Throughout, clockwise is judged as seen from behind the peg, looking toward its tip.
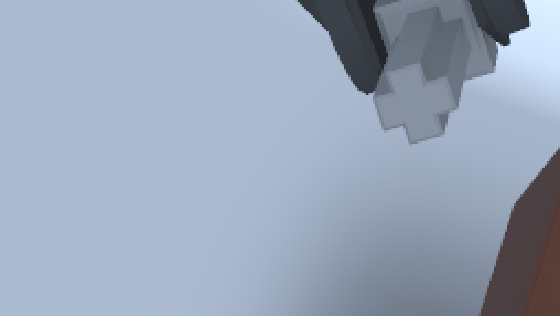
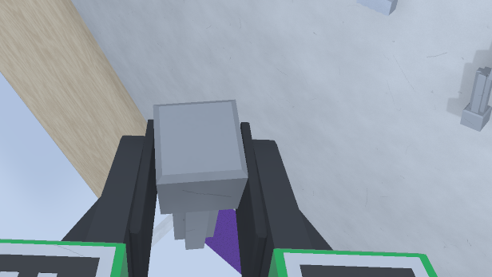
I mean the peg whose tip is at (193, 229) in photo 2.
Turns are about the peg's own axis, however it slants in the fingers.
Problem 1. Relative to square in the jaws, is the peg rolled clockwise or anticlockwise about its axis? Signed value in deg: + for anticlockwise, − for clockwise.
6
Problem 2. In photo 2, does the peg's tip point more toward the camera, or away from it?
away
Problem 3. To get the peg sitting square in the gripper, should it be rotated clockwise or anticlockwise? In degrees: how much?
clockwise, 6°
